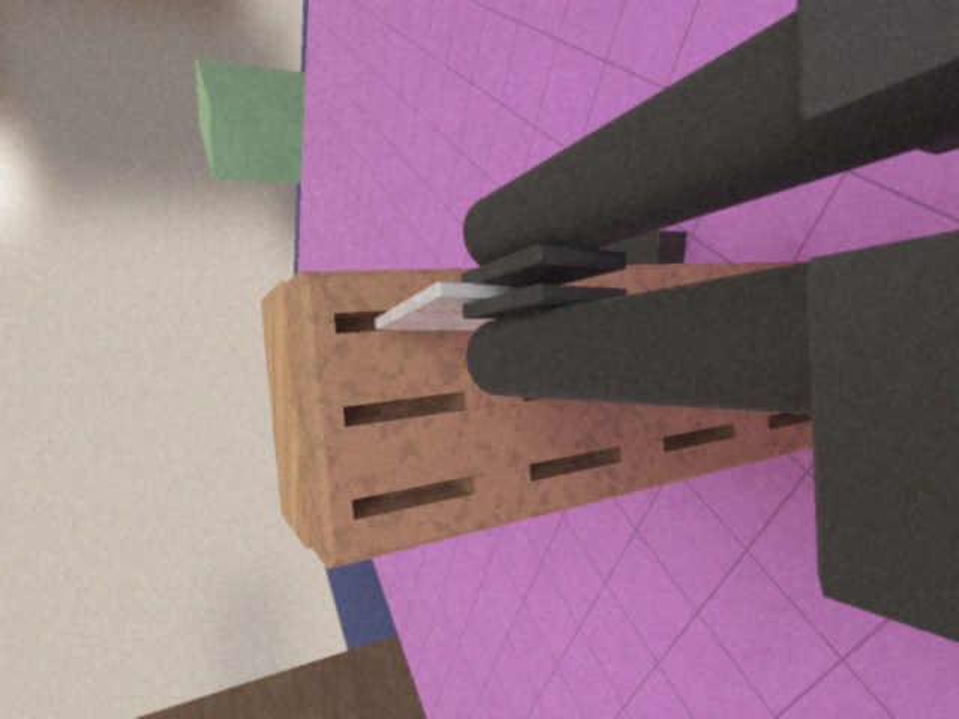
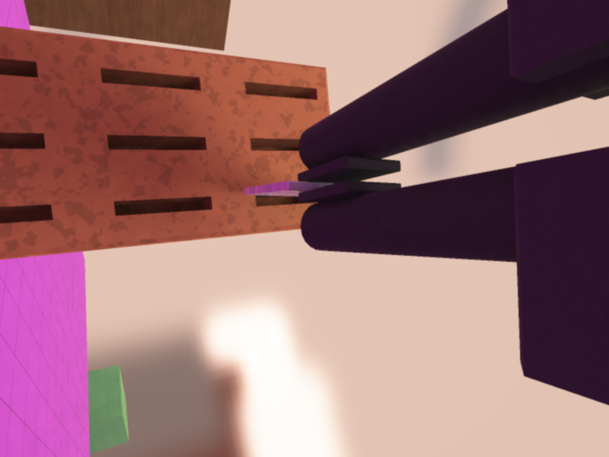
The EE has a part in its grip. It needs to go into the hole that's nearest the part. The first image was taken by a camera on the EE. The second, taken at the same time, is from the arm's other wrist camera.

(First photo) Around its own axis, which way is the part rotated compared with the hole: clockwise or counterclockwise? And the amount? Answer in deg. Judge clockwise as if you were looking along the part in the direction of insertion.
Clockwise, 4°
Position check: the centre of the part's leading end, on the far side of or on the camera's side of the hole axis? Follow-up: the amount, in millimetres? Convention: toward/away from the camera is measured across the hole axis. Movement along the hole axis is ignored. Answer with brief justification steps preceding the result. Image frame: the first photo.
The first photo: leading end at [434, 325], hole at [399, 319]
The second photo: leading end at [280, 192], hole at [292, 198]
Let g be the gap along the axis, d the offset away from the first photo's camera, and s the offset downward in the first photo
s ≈ 2.6 mm
In the first photo it looks 6.3 mm out along the axis: 0.34 g + 0.94 d - 0.03 s = 6.3
In the second photo it looks -3.4 mm out along the axis: 0.43 g - 0.91 d = -3.4
Solving: g = 3.7 mm, d = 5.5 mm
Answer: Far side, 5.5 mm
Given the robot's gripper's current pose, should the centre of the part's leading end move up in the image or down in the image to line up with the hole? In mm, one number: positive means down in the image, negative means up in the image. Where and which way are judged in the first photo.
-2.6
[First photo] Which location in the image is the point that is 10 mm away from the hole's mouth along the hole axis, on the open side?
[417, 314]
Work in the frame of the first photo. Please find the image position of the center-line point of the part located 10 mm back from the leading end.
[454, 316]
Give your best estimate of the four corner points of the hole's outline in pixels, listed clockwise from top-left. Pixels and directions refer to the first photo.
[333, 313], [457, 306], [459, 325], [335, 333]
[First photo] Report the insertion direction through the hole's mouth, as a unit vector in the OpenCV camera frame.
[-0.45, 0.03, 0.89]
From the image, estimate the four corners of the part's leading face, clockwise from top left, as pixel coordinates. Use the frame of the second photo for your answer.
[243, 187], [313, 190], [313, 196], [243, 194]
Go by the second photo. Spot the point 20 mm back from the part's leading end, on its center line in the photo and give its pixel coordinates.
[310, 189]
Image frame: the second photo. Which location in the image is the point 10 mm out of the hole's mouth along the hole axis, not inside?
[306, 195]
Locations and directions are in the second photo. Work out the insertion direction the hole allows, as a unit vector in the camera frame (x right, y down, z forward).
[-0.45, 0.03, 0.89]
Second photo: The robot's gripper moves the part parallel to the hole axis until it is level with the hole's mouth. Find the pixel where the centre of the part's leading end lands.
[276, 193]
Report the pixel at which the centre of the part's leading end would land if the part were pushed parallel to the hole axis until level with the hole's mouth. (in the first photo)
[427, 326]
